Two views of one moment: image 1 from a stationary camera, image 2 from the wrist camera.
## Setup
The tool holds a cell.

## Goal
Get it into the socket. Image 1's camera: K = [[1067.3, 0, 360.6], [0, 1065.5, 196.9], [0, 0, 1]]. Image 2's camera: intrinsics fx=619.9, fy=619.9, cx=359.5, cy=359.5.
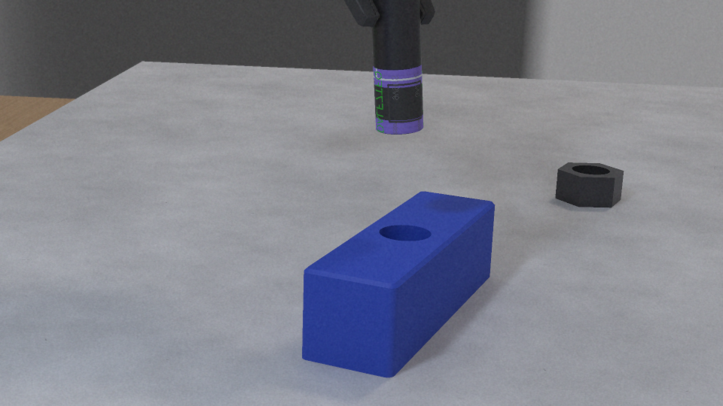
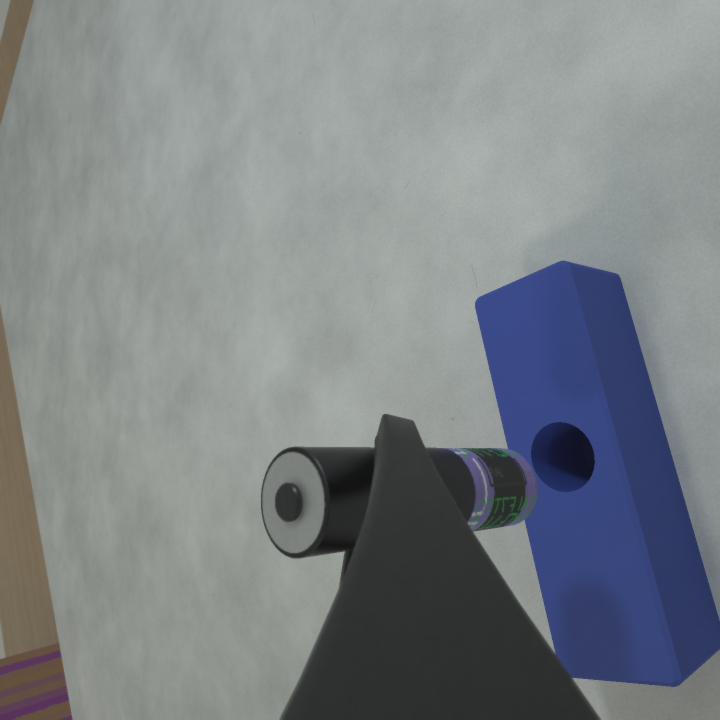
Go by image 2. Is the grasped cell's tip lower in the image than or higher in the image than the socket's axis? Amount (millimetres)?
4.7 mm lower
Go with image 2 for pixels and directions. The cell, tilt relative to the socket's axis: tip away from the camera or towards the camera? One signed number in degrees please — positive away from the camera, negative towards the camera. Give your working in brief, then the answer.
Tip at (503, 486)
50 mm back along its center line: (355, 497)
If it were straight, that would be at (348, 519)
The difference has a component of 10.0 px towards the camera
At about 3.55 px/mm, that's 10.0 / 3.55 = 2.8 mm
Its rear end leans asin(2.8 / 50) = 3° that way, so its tip points away from the camera
Answer: 3
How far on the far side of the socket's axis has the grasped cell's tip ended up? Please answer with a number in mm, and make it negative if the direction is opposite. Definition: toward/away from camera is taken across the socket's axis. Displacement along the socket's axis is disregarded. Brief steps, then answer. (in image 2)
Image 2: tip at (503, 486), socket at (561, 456)
Image 1: tip at (399, 128), socket at (405, 232)
Let g be the gap along the axis, d the offset away from image 2's camera, and s the offset downward in image 2
s ≈ 4.7 mm
In image 2 it looks 14.6 mm out along the axis: 0.5 g + 0.87 d - 0.02 s = 14.6
In image 1 it looks 39.8 mm out along the axis: 0.95 g - 0.1 d + 0.29 s = 39.8
Solving: g = 39.8 mm, d = -6.0 mm
Answer: -6.0
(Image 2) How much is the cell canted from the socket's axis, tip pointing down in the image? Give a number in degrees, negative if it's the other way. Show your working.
Tip at (503, 486)
50 mm back along its center line: (355, 497)
If it were straight, that would be at (348, 519)
The difference has a component of 20.8 px up in the image
At about 5.55 px/mm, that's 20.8 / 5.55 = 3.7 mm
Its rear end leans asin(3.7 / 50) = 4° that way, so its tip points down in the image
Answer: 4
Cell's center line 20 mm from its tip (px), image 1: (397, 77)
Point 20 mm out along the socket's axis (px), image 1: (407, 183)
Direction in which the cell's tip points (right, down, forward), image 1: [0.05, 0.95, 0.32]
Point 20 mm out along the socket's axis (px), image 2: (523, 463)
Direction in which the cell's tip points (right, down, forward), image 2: [0.71, 0.10, 0.70]
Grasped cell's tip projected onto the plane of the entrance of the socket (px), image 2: (584, 469)
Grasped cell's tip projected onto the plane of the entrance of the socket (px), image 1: (395, 227)
